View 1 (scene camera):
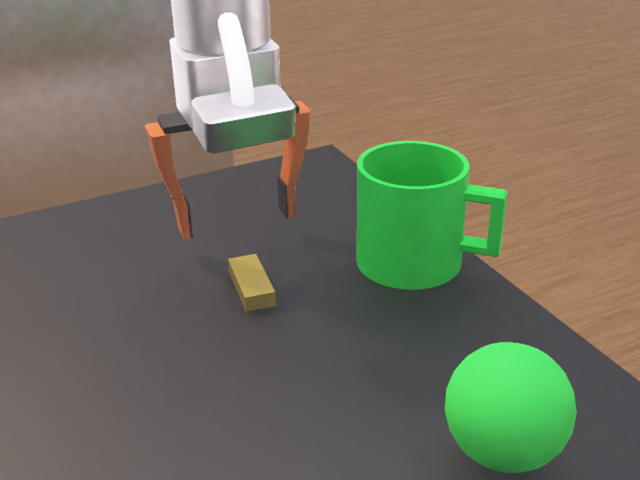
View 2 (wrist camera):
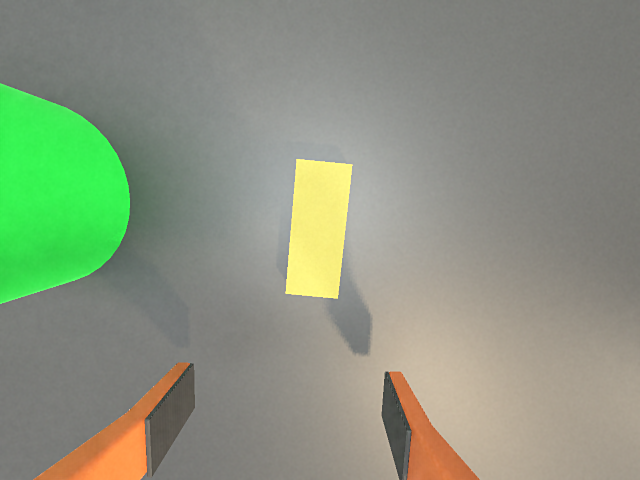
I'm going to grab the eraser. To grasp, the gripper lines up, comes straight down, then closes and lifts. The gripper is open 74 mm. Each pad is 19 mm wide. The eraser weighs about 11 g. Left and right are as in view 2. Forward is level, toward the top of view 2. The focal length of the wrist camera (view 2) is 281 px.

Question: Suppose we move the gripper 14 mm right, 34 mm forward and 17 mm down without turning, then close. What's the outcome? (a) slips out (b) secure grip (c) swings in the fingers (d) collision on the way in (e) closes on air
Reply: b

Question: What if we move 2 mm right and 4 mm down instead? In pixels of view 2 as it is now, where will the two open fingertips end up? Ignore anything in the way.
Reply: (203, 379) and (385, 387)
